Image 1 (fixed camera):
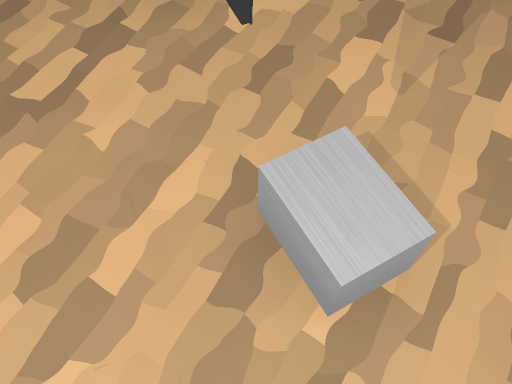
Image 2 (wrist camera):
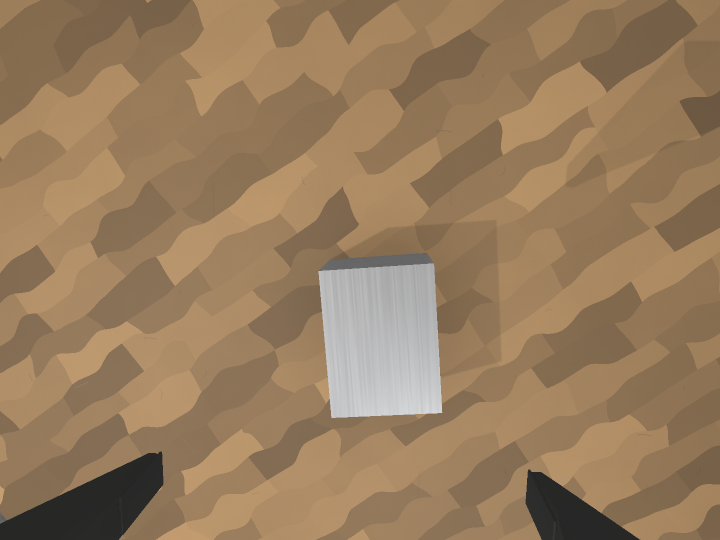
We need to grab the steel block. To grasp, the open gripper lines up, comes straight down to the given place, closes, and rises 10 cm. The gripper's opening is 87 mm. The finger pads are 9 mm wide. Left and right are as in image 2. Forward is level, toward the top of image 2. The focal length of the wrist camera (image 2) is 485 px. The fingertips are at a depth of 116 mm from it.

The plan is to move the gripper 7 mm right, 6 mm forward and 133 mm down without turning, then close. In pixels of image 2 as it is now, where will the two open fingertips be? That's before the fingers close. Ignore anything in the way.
(296, 314) and (468, 319)

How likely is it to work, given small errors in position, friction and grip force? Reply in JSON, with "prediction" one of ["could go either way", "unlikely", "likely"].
{"prediction": "could go either way"}

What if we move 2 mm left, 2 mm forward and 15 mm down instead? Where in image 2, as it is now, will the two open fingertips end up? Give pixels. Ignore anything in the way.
(182, 431) and (504, 446)

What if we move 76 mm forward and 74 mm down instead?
(242, 169) and (480, 172)

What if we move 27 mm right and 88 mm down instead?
(323, 355) and (535, 363)
